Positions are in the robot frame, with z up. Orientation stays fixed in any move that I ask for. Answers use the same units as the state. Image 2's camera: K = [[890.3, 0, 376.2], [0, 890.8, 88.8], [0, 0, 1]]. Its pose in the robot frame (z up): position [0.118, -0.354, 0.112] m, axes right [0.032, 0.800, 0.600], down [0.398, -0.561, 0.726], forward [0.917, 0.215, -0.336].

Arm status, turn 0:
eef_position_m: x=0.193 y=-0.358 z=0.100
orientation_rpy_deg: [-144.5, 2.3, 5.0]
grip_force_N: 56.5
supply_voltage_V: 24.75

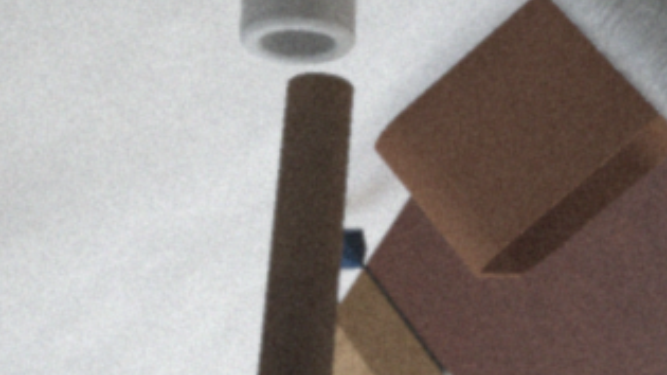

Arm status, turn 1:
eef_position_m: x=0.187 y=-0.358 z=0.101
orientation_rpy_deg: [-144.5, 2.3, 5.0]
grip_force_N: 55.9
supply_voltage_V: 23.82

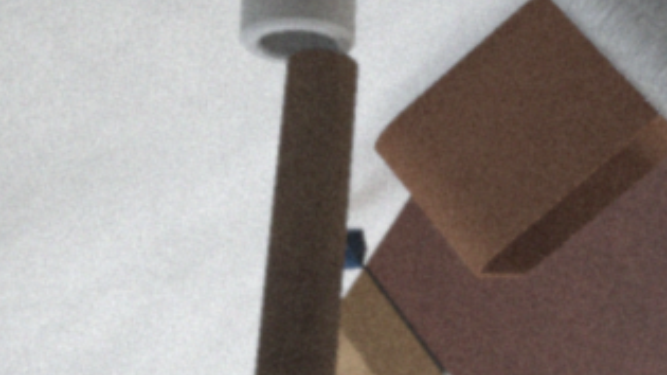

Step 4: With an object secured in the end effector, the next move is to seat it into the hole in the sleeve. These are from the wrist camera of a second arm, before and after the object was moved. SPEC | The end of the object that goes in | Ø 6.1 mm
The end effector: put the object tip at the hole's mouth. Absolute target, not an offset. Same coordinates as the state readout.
x=0.184 y=-0.359 z=0.100

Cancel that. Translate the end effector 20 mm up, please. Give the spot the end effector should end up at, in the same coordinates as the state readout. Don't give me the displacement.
x=0.187 y=-0.358 z=0.121

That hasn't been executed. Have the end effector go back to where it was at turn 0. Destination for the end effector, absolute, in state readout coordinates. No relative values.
x=0.193 y=-0.358 z=0.100
